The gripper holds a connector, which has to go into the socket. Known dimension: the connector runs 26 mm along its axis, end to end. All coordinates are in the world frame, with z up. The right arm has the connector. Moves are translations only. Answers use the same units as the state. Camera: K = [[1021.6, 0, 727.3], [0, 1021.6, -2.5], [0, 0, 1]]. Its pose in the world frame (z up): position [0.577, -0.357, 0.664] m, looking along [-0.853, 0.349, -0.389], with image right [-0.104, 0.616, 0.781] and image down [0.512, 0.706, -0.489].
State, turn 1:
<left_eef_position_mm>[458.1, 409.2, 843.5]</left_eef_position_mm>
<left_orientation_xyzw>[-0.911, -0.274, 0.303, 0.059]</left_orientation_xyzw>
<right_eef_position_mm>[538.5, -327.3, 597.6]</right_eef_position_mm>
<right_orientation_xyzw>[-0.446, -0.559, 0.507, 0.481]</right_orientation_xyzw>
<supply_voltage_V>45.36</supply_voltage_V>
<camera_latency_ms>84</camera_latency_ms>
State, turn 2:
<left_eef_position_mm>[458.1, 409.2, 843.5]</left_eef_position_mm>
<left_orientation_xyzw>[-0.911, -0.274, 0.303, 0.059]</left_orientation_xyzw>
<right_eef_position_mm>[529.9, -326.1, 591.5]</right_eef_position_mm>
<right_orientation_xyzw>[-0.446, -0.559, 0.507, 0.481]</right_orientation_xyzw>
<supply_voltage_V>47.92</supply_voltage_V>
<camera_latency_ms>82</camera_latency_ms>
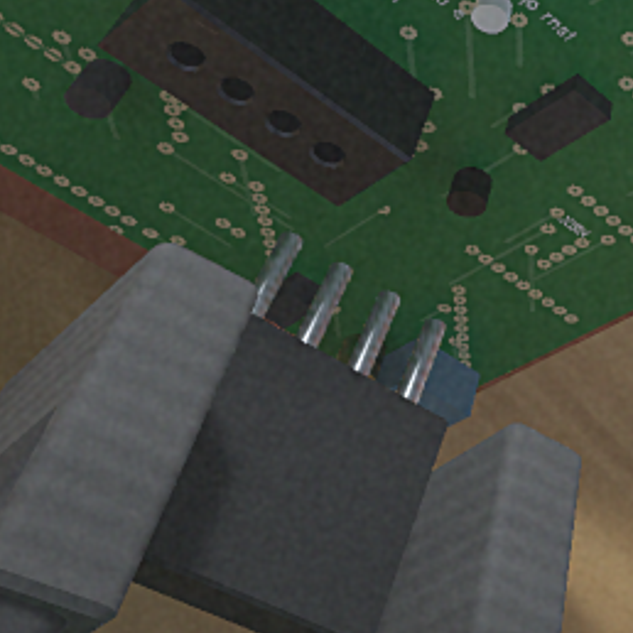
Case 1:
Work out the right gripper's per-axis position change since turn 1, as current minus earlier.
[-8.6, 1.2, -6.1]
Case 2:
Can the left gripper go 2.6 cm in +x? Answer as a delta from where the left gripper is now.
[26.0, 0.0, 0.0]
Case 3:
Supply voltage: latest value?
47.92 V
